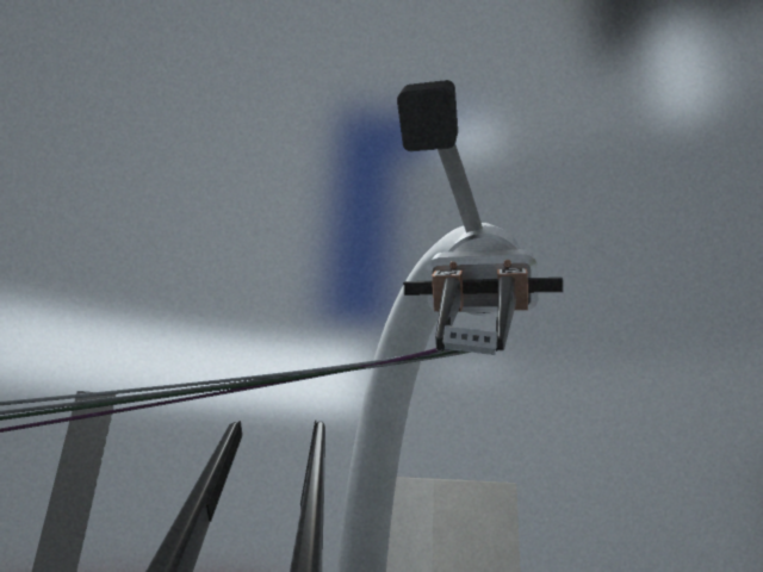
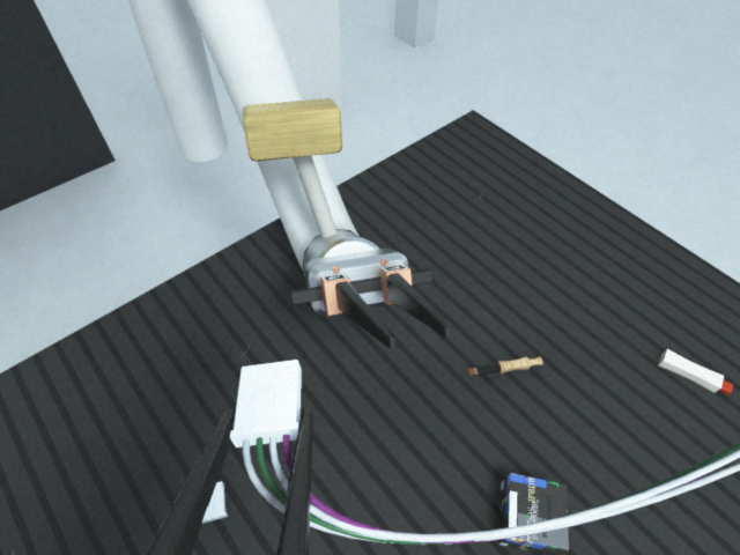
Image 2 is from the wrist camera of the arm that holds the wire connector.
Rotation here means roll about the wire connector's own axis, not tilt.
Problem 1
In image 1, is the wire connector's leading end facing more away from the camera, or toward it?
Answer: toward
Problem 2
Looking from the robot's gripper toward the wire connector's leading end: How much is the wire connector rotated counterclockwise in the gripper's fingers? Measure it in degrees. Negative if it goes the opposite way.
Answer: 7
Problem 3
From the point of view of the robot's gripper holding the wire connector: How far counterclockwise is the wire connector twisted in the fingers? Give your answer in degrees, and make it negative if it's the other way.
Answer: 7
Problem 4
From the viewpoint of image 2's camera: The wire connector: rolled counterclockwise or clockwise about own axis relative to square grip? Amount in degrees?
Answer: counterclockwise, 7°
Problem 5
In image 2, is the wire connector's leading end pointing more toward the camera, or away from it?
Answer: away
